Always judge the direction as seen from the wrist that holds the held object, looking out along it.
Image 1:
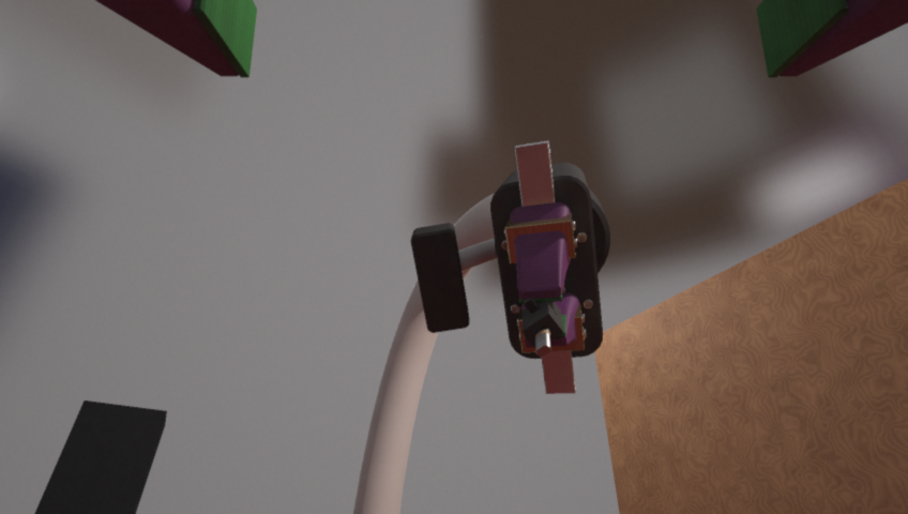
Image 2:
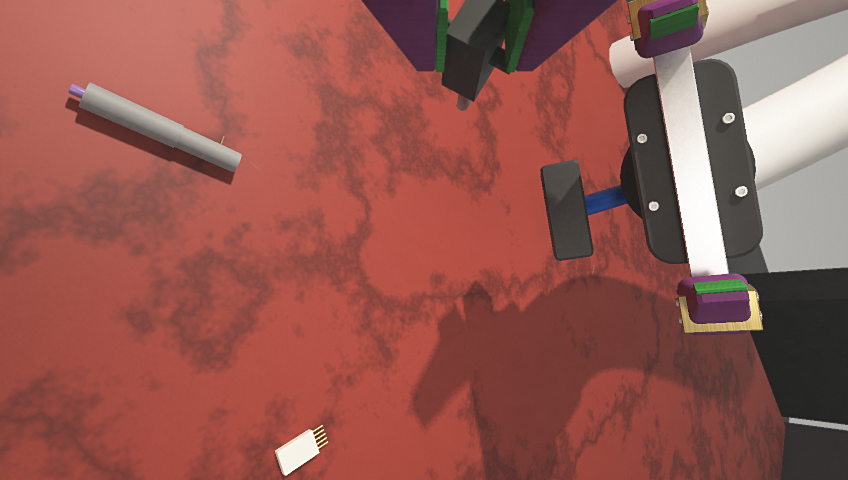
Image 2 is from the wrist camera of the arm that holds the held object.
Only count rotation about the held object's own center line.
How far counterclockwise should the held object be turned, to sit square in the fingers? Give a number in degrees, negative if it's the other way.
30.0
